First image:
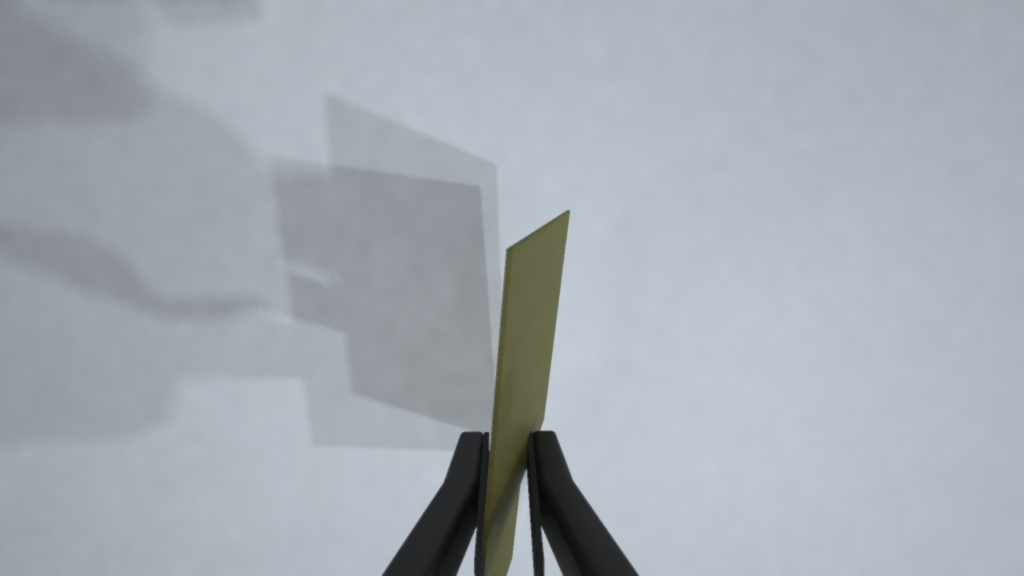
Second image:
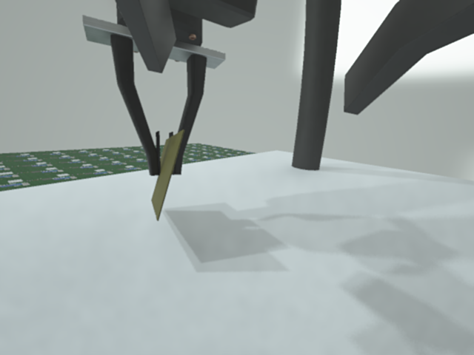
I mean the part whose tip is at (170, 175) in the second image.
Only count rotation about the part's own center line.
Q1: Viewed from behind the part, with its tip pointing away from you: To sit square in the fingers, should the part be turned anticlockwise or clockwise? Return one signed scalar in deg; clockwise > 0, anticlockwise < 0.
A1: 16.8
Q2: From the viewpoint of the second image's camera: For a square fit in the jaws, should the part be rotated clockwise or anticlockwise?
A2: Anticlockwise
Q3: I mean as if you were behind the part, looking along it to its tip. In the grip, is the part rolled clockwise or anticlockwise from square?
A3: Anticlockwise
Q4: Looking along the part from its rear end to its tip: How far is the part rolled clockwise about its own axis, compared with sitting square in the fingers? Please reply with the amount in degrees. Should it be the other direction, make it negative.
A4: -16.8
